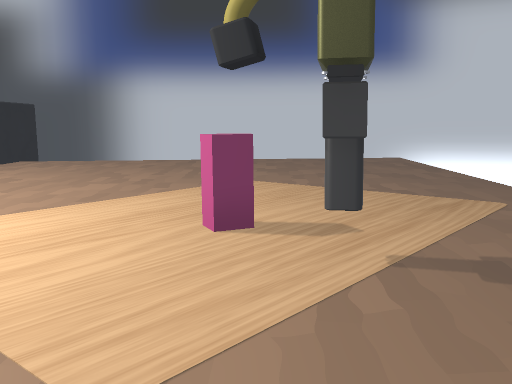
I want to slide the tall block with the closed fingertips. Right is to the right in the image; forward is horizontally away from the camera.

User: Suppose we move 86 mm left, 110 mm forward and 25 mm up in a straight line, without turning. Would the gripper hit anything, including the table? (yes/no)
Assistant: yes
